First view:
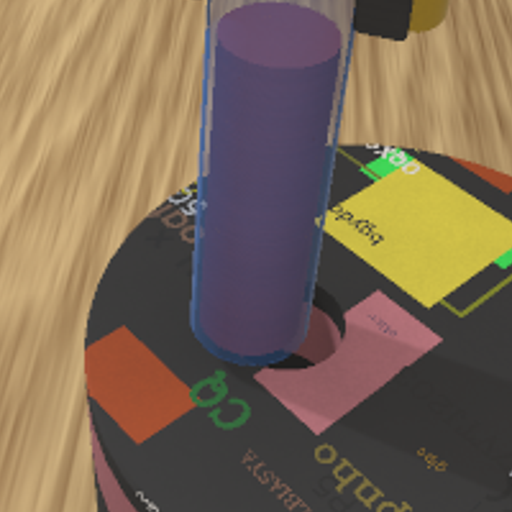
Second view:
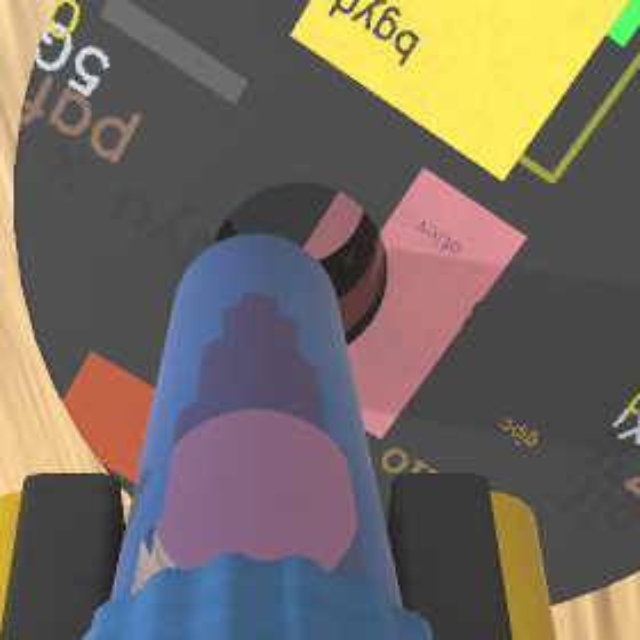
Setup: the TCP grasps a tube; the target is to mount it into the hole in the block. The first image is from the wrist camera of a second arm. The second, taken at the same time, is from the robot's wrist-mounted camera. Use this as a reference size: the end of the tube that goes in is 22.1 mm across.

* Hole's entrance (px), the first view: (283, 320)
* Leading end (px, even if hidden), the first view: (249, 323)
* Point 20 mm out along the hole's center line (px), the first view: (290, 246)
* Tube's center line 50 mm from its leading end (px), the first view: (271, 106)
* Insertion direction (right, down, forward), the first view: [-0.04, 0.76, 0.65]
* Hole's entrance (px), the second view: (297, 274)
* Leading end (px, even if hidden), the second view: (255, 315)
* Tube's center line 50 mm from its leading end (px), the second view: (255, 453)
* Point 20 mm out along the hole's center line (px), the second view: (299, 319)
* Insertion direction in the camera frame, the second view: [0.02, -0.50, 0.87]
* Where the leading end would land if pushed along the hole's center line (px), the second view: (256, 310)
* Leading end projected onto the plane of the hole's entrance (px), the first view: (248, 332)
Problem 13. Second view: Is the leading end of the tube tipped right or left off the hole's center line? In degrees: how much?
Left, 1°
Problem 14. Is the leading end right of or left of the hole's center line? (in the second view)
Left
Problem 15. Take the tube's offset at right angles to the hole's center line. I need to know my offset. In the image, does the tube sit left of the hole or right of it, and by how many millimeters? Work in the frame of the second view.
Left of it, 6 mm
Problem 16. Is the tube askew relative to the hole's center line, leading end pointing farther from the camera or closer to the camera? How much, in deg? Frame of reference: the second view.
Farther, 1°
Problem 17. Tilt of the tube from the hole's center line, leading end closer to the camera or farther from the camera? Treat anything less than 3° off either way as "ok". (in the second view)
ok
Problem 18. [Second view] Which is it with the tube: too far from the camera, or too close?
Too far from the camera, 5 mm.
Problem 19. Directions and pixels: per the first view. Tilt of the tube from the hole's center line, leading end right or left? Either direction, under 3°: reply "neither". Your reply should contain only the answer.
neither
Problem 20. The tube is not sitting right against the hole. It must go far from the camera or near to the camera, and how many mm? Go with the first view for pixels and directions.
Far from the camera, by 4 mm.
